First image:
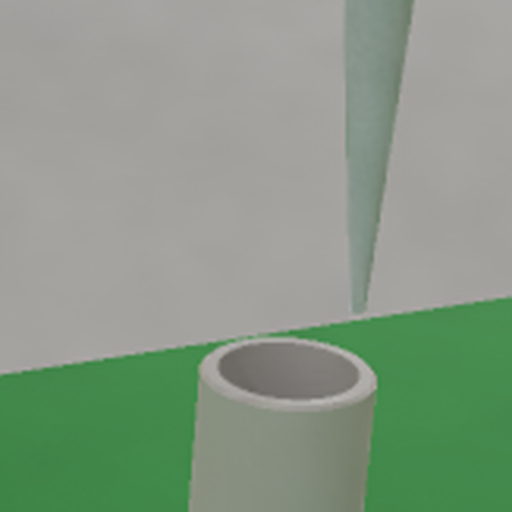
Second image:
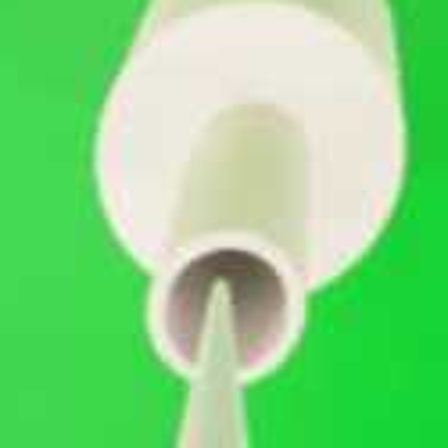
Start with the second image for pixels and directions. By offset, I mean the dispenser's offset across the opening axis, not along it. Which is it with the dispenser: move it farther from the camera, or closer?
Move it farther from the camera, 6 mm.
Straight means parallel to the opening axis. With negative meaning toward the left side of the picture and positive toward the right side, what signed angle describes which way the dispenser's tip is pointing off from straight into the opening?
-4°
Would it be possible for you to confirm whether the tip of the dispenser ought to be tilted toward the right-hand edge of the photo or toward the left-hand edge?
It ought to be tilted toward the right-hand edge.
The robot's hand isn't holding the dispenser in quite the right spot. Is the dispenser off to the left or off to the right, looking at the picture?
It's off to the left.
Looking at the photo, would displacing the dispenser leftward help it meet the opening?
No
